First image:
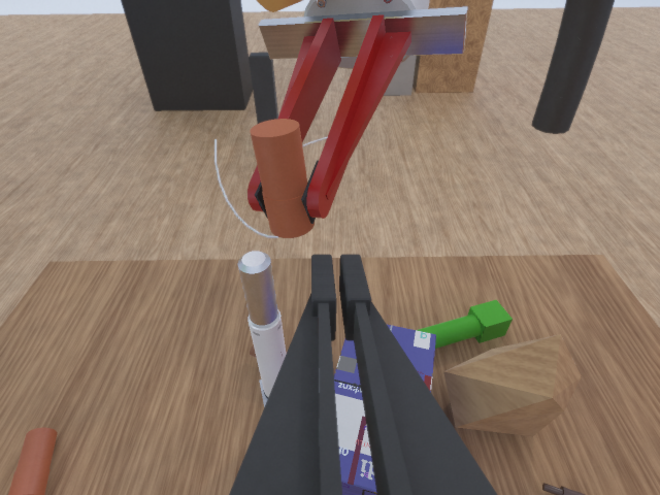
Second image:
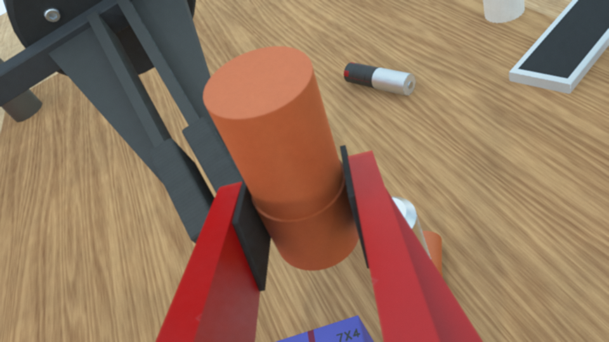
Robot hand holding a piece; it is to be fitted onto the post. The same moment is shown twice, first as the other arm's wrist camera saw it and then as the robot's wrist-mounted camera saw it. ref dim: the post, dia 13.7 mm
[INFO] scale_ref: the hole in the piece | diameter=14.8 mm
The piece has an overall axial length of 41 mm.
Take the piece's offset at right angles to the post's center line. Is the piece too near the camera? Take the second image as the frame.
Yes
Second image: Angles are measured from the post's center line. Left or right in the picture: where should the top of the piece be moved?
Left
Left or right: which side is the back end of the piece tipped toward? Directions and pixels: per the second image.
Right
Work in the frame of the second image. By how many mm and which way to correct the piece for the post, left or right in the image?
15.7 mm right
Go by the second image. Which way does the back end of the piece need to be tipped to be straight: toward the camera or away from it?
The back end needs to be tipped away from the camera.
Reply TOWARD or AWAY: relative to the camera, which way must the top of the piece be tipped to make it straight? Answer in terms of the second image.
AWAY
